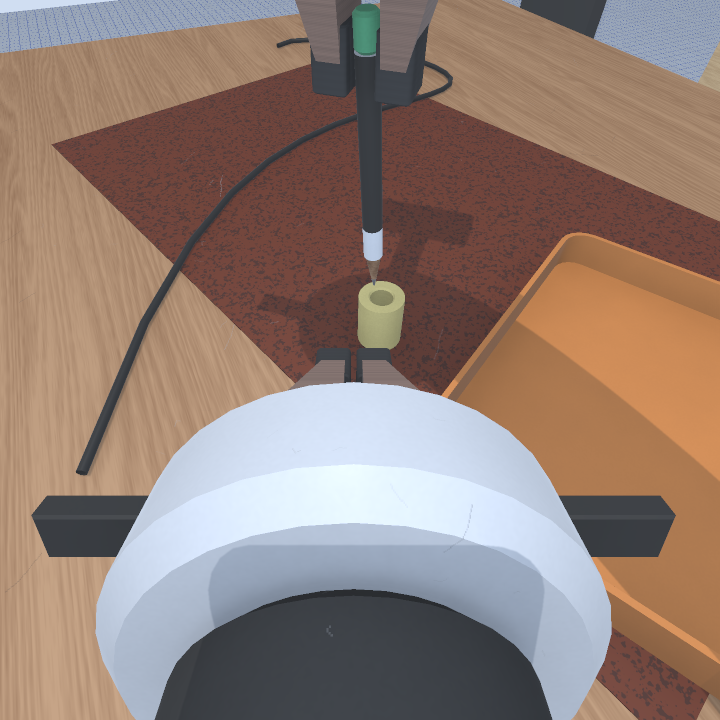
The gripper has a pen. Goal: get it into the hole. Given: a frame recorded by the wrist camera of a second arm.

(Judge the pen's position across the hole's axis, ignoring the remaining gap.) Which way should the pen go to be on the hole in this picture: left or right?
right
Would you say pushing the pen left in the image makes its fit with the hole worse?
Yes
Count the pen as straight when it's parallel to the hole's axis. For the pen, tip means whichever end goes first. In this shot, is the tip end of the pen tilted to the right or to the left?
It's tilted to the right.
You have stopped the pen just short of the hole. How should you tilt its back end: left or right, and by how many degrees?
Right, 3°
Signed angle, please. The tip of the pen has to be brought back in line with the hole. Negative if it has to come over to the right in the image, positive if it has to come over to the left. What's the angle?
3°
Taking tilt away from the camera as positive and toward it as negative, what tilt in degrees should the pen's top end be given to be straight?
+4°
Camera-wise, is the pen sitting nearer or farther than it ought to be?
nearer
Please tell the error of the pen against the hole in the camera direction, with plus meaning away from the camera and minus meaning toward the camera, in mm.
-12.6 mm
